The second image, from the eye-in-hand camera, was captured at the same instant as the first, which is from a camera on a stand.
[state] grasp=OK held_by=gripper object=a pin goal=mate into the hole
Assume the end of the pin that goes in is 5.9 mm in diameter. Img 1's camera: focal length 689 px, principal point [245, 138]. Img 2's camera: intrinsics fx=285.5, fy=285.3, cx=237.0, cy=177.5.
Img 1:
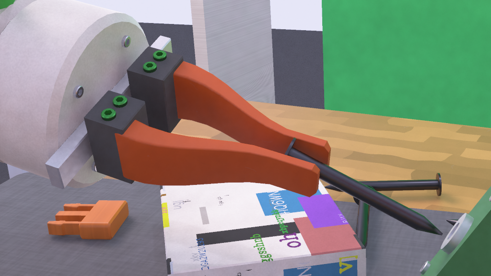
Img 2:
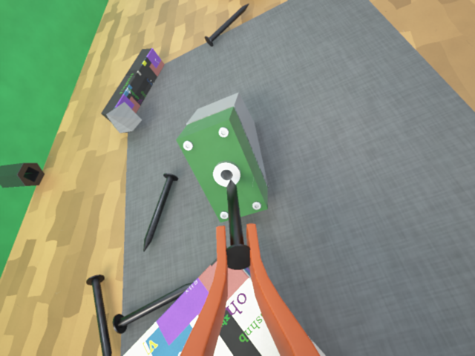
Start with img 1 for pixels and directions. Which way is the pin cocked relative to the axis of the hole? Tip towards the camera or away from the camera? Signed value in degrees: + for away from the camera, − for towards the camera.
+6
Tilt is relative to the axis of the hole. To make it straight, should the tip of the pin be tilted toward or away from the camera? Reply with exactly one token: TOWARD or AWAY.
TOWARD
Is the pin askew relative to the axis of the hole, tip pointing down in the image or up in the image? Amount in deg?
6° up
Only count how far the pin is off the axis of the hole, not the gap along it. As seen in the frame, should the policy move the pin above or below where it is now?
Above
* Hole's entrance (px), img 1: [453, 231]
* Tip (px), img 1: [442, 234]
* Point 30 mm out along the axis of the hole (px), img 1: [383, 184]
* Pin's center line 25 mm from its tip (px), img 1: [380, 201]
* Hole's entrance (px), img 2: [226, 175]
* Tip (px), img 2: [230, 179]
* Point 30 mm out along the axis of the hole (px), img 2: [219, 202]
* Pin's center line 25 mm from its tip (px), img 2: [233, 203]
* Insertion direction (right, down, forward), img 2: [0.08, -0.48, 0.87]
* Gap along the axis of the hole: 2.6 mm
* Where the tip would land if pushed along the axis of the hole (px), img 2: [231, 177]
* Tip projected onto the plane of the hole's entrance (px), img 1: [448, 238]
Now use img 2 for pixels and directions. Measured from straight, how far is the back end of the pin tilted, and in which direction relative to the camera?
2°, toward the camera
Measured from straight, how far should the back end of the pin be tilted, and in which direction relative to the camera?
2°, away from the camera
